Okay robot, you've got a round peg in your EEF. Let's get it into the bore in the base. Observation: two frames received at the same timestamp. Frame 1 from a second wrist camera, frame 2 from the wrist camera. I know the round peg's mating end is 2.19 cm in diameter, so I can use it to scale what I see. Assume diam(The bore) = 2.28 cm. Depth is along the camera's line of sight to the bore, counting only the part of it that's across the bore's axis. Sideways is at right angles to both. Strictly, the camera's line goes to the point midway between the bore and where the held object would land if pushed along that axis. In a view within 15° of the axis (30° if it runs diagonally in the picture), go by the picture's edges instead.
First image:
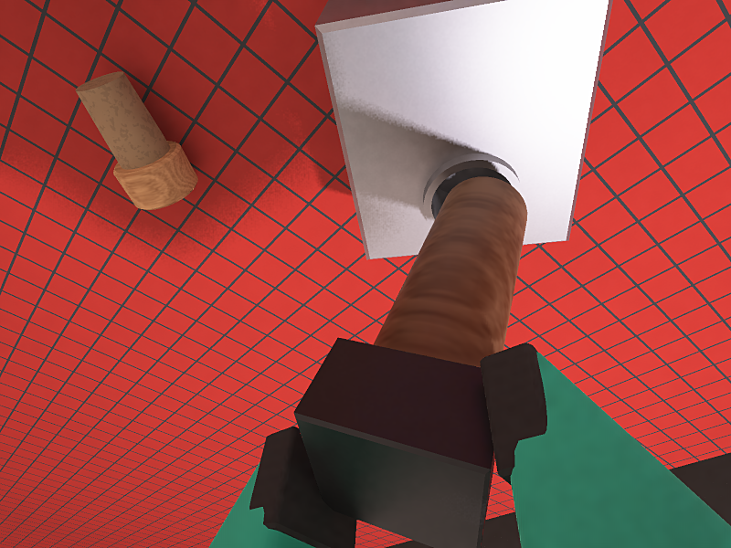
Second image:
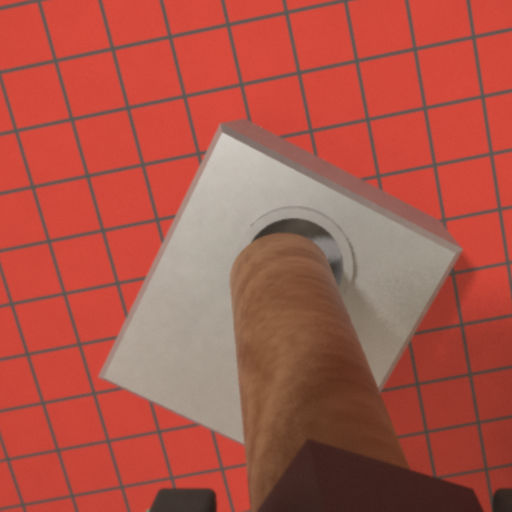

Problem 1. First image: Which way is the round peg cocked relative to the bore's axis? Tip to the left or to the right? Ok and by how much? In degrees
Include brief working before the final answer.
Tip at [483, 215]
50 mm back along its center line: [438, 349]
If it were straight, that would be at [524, 375]
The difference has a component of 76.0 px to the left
At about 5.66 px/mm, that's 76.0 / 5.66 = 13.4 mm
Its tail end leans asin(13.4 / 50) = 16° that way, so its tip points to the right
Answer: 16° right

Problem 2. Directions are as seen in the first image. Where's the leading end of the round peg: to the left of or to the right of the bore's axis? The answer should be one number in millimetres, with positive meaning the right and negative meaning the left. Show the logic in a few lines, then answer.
Tip at [483, 215], bore at [472, 203]
Gap along the axis ≈ 7.8 mm
Pushed straight in, it lands at [479, 198]
Its miss has a component of 8.3 px to the right
Scale that way ≈ 3.72 px/mm
Offset = 8.3 / 3.72 = 2.2 mm
Answer: +2.2

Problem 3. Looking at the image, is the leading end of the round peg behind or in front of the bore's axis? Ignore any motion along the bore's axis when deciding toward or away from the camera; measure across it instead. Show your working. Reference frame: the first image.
The first image: tip at [483, 215], bore at [472, 203]
The second image: tip at [280, 277], bore at [294, 266]
Let g be the gap along the axis, d the offset away from the first image's camera, and s the offset to the right in the first image
s ≈ 2.2 mm
In the first image it looks 3.6 mm out along the axis: 0.57 g + 0.82 d - 0.01 s = 3.6
In the second image it looks 3.1 mm out along the axis: 0.28 g - 0.96 d - 0.03 s = 3.1
Solving: g = 7.8 mm, d = -1.0 mm
Answer: in front

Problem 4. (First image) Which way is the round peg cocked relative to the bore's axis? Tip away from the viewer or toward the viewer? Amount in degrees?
10° away
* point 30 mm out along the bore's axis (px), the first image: [488, 276]
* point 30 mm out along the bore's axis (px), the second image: [282, 311]
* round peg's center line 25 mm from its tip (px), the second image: [297, 348]
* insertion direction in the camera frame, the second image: [0.00, -0.19, 0.98]
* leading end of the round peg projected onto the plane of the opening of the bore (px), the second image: [283, 267]

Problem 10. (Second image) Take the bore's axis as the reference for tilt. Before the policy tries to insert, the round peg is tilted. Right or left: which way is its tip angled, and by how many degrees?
Left, 16 degrees

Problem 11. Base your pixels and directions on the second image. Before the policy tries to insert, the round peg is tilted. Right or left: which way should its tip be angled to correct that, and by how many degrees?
Right, 16 degrees
